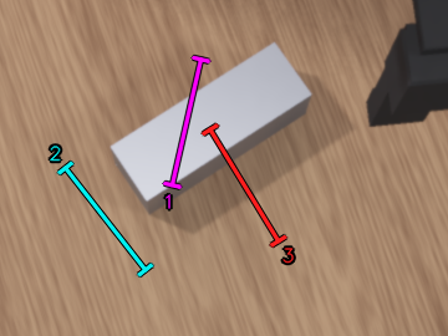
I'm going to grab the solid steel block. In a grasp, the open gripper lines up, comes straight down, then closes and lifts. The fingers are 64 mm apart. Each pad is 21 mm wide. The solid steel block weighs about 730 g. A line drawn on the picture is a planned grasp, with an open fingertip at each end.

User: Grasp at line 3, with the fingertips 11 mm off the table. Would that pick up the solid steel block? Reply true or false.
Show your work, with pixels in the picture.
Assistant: Open fingertips: [210, 129] and [278, 241]
Way in: a finger hits the solid steel block at [228, 106].
Answer: false
